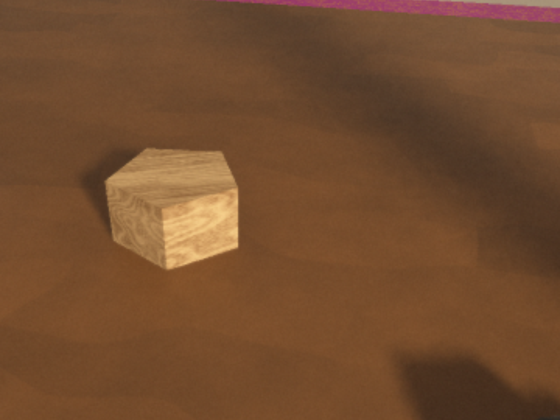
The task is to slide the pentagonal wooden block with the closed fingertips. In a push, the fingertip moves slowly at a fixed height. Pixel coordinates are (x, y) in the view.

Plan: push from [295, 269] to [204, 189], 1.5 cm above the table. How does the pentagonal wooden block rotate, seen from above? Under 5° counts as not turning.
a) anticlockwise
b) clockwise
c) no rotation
a
